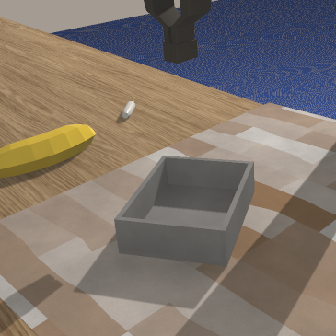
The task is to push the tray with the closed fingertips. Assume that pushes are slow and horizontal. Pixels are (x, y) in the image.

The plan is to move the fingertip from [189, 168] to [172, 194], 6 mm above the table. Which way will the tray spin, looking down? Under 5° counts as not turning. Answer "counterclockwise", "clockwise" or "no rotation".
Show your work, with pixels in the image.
In the image, it goes mostly down.
The center of mass is at [191, 209].
The push's line passes left of the center of mass.
Pushing down, left of the center of mass, turns it counterclockwise.
Answer: counterclockwise
